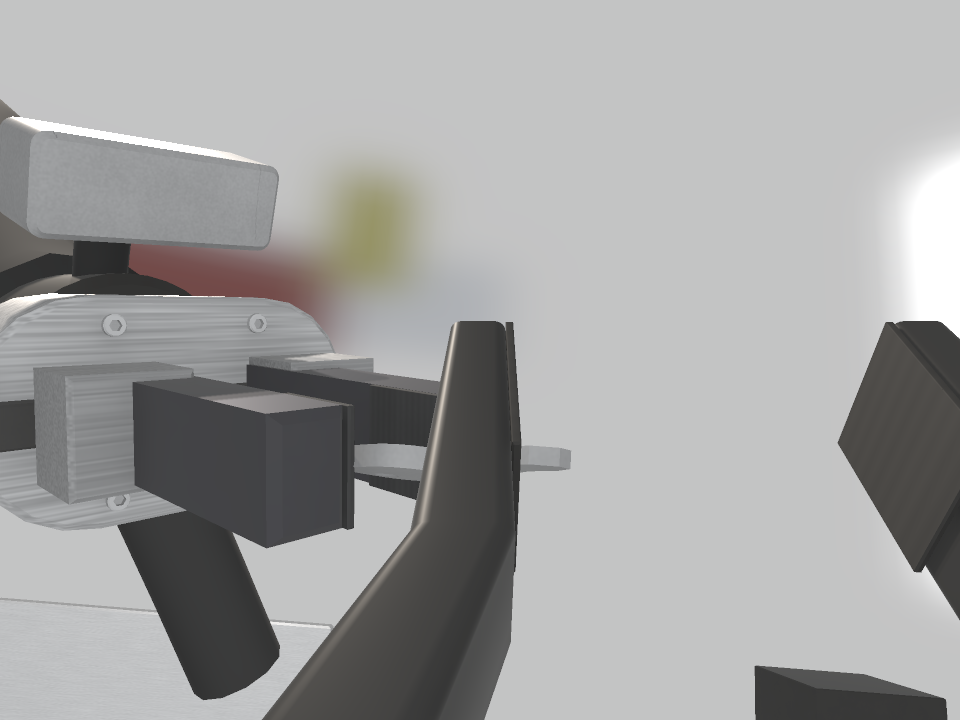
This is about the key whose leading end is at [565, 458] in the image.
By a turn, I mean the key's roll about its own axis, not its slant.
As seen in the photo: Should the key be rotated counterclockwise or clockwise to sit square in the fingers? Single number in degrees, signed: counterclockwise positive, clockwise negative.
+17

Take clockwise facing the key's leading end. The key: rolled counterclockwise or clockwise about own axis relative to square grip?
clockwise

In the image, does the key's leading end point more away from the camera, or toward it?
toward
